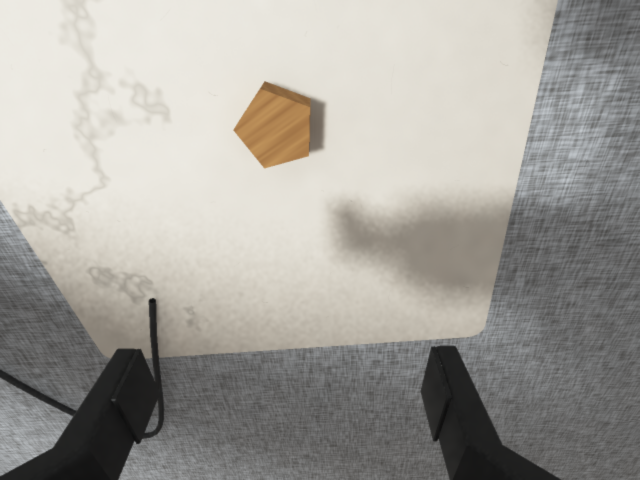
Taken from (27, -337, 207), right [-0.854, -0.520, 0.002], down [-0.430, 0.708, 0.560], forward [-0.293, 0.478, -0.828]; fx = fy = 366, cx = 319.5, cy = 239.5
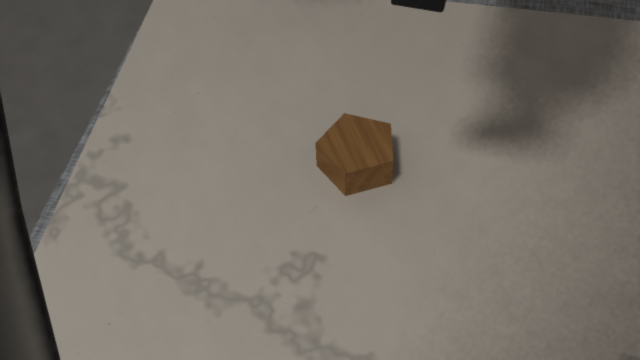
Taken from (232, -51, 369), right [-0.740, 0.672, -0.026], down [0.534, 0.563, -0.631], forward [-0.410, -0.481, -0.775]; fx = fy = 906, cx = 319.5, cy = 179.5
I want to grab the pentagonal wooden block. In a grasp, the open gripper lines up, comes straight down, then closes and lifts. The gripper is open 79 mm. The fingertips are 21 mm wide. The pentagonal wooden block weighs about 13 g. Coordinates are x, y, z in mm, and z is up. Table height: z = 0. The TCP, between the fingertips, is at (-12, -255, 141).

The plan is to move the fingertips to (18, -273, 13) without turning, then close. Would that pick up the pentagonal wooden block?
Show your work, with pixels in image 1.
Open fingertips: (197, 128) and (346, 126)
Their height above the table: 13 mm
Way in: clear.
The fingers overlap it by 5 mm from their tips.
Width at the pads: 39 mm
Once gripped, the pads press on it head-on.
Weight: about 13 g
Center of mass: (277, 126), 1 mm horizontally from the middle of where it's gripped
The pads can hold that.
Answer: Yes

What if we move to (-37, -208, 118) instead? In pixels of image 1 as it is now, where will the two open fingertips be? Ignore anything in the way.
(197, 404) and (385, 402)

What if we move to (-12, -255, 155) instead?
(131, 418) and (438, 415)

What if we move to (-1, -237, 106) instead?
(143, 307) and (350, 305)

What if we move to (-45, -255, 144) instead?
(253, 417) and (511, 415)
